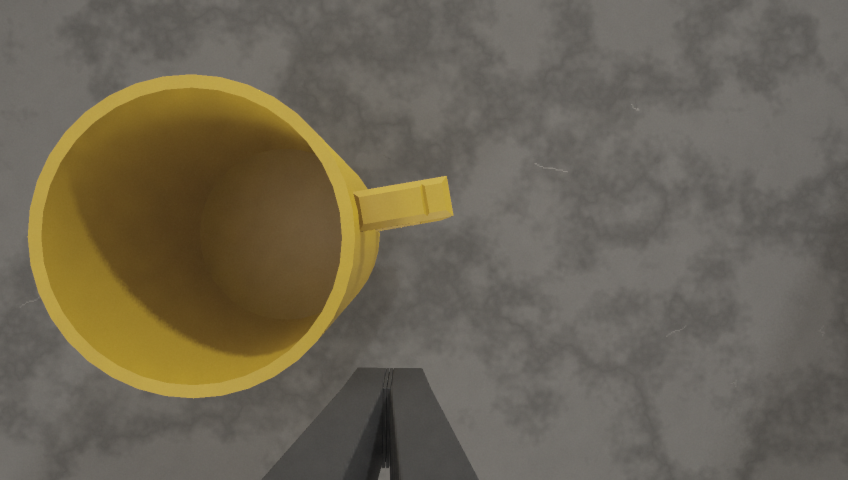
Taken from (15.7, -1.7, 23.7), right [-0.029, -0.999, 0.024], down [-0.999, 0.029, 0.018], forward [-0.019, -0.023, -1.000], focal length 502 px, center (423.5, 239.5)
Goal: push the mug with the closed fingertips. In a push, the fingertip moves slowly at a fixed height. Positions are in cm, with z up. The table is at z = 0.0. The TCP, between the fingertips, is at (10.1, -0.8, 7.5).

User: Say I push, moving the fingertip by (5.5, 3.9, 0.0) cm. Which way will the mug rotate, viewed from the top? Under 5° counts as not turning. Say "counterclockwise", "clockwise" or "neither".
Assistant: neither

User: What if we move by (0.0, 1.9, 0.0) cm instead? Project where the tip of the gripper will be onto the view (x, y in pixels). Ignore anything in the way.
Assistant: (332, 405)

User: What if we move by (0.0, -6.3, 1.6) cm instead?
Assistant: (598, 414)

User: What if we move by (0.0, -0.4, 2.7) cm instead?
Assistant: (398, 436)

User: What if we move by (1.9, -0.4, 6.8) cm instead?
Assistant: (391, 424)

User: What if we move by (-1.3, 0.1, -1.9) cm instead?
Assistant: (390, 421)
